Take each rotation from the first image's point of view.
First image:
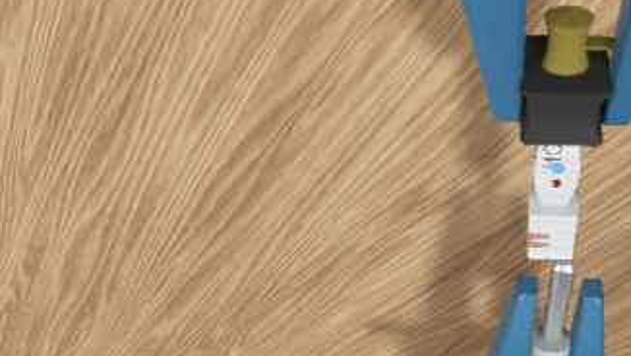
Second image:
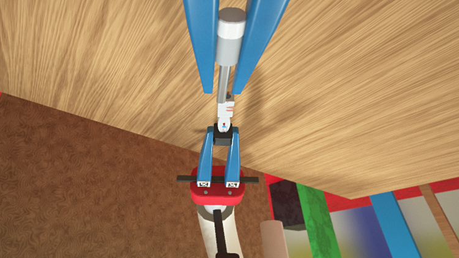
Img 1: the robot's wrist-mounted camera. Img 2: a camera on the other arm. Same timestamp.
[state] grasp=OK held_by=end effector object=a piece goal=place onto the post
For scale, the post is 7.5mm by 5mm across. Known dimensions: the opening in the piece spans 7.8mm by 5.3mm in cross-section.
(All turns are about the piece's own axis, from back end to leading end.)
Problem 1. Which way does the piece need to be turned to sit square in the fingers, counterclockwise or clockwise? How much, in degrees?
0 degrees
